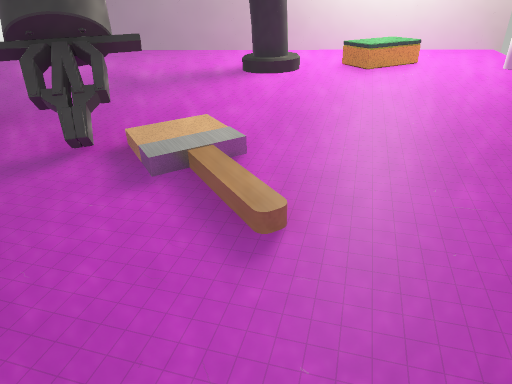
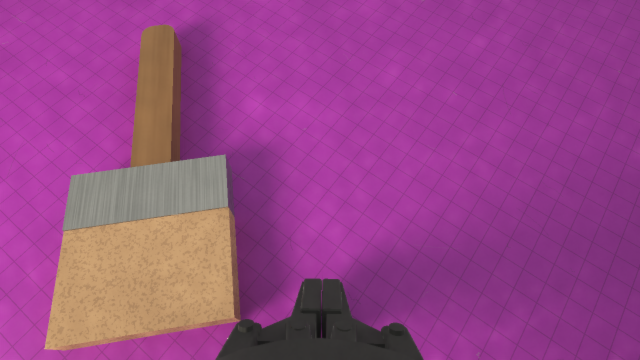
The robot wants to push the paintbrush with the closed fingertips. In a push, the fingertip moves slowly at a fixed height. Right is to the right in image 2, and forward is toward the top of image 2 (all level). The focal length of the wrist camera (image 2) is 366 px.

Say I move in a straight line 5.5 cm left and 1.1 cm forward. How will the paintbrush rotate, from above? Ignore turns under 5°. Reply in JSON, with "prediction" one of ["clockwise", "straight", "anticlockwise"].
{"prediction": "clockwise"}

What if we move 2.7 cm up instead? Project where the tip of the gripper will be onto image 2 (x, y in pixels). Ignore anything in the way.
[321, 294]

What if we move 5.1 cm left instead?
[189, 306]
